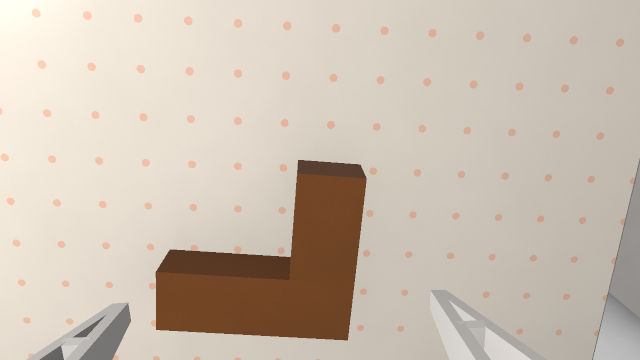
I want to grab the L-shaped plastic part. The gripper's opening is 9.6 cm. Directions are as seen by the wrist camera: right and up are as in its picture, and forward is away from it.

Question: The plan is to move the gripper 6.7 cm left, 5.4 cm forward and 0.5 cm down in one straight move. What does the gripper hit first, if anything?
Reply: The L-shaped plastic part

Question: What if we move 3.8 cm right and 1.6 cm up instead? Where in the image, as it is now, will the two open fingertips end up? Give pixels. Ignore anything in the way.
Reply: (248, 260) and (547, 248)

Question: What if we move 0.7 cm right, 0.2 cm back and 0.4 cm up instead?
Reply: (148, 300) and (452, 288)

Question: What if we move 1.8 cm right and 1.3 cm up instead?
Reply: (186, 270) and (486, 258)

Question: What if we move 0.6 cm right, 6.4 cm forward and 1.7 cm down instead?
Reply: (199, 311) and (411, 302)

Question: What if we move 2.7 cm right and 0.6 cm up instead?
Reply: (215, 293) and (514, 281)
